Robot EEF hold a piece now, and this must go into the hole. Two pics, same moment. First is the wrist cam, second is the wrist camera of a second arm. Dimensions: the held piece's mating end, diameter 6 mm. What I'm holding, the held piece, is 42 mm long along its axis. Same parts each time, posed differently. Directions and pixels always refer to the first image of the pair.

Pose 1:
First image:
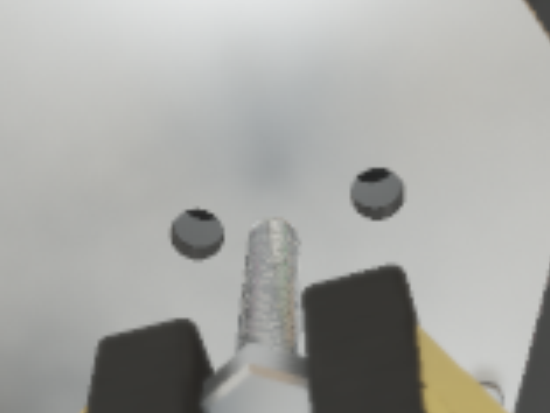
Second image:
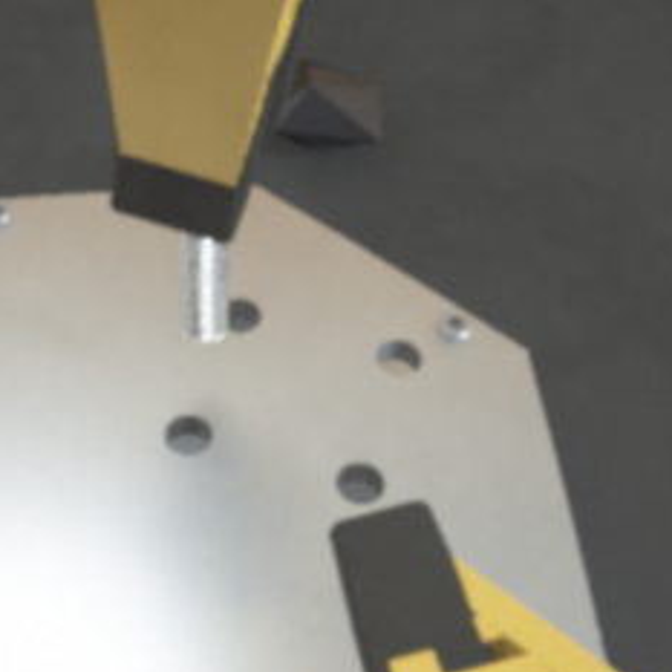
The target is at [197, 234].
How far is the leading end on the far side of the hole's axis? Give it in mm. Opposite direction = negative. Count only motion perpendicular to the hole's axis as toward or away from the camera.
-4.6
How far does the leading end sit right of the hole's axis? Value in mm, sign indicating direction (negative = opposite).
8.9
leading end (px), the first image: [273, 240]
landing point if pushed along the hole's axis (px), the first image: [274, 209]
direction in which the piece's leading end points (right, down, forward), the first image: [0.06, -0.32, 0.94]
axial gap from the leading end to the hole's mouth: 10.8 mm

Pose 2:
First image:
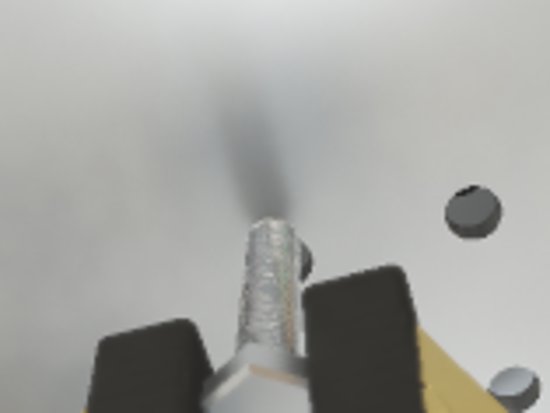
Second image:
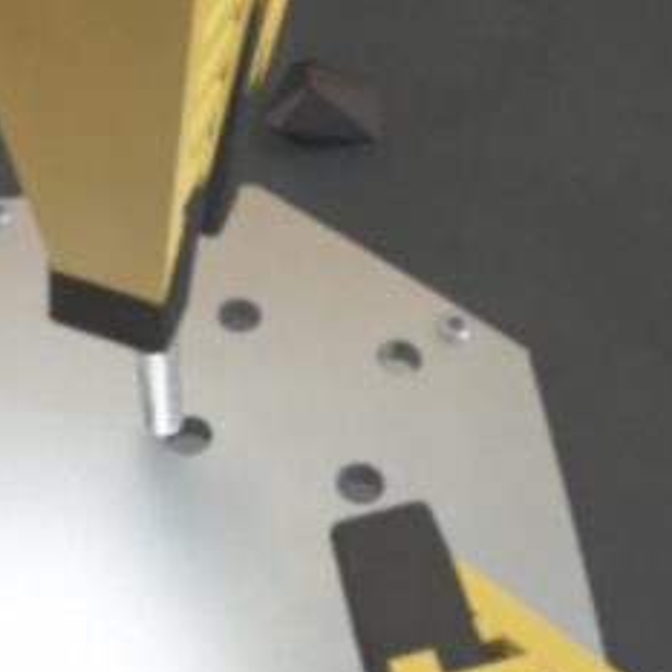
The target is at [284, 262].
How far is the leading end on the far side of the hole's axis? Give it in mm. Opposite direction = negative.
-3.5
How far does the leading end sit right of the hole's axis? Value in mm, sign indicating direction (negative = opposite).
-1.3
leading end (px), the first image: [273, 240]
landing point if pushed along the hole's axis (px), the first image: [273, 233]
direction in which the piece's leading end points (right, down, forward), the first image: [0.06, -0.32, 0.94]
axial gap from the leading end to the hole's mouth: 2.1 mm

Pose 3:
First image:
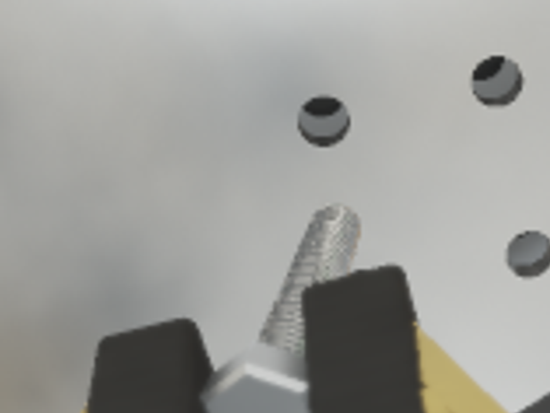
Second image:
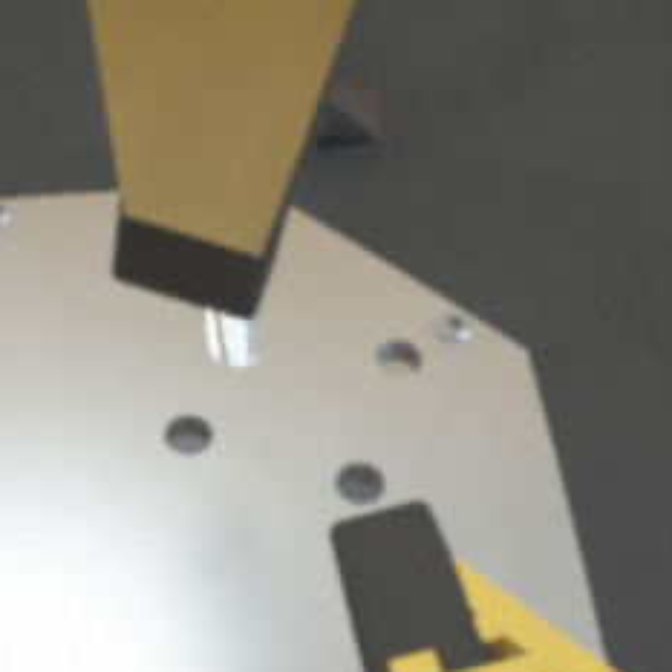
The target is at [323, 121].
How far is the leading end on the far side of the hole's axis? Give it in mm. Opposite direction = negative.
6.4
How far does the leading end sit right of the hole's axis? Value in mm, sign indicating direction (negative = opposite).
0.4
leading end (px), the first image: [336, 226]
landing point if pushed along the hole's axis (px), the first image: [331, 169]
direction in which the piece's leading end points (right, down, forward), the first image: [0.23, -0.36, 0.90]
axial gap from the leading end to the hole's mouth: 21.2 mm

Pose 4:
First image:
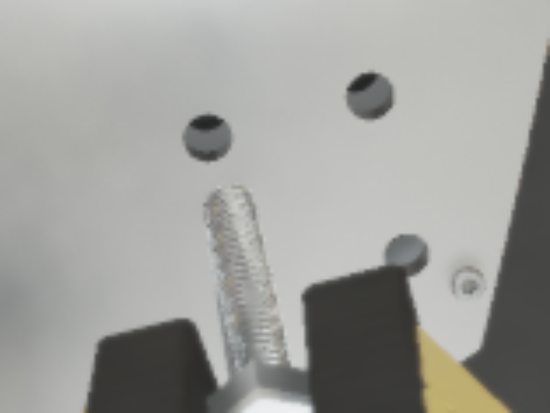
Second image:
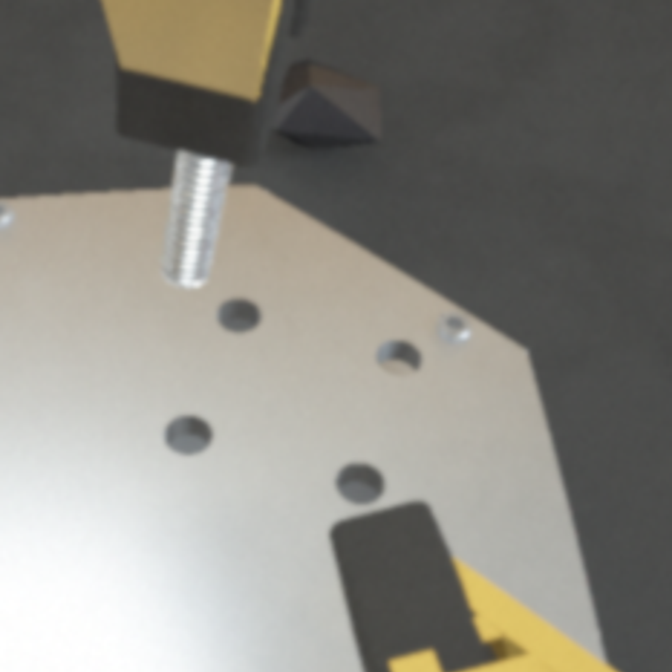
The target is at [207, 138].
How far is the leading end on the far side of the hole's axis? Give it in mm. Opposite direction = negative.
-1.2
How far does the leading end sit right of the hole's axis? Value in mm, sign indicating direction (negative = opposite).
1.7
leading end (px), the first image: [228, 205]
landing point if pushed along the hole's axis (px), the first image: [219, 128]
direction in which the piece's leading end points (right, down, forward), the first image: [-0.08, -0.46, 0.89]
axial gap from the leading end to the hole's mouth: 29.9 mm

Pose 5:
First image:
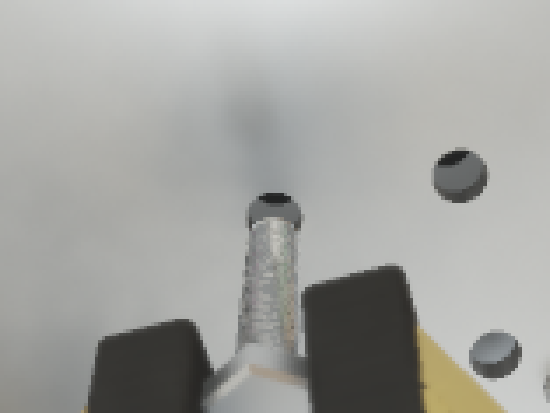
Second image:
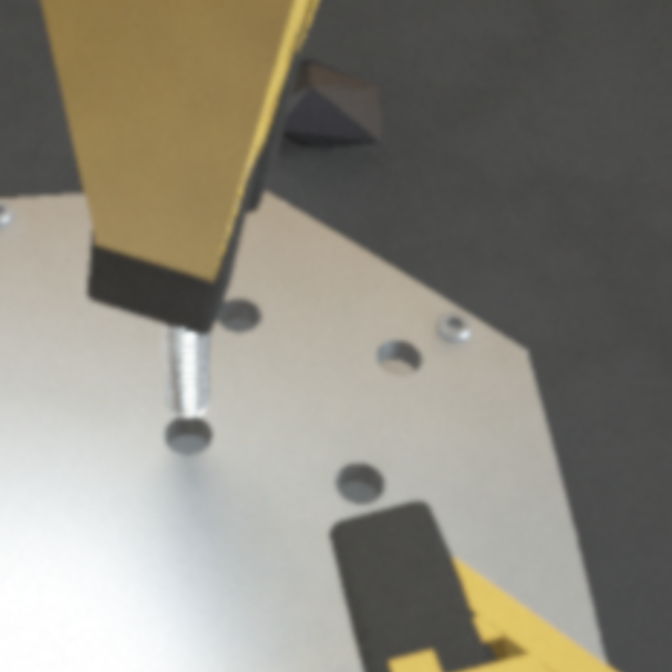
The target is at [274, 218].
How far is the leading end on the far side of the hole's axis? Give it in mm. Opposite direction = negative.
0.0
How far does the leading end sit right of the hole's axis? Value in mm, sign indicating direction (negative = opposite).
0.0
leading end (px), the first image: [273, 240]
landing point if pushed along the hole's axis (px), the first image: [274, 218]
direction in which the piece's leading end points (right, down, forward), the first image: [0.06, -0.32, 0.94]
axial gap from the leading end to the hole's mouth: 7.5 mm
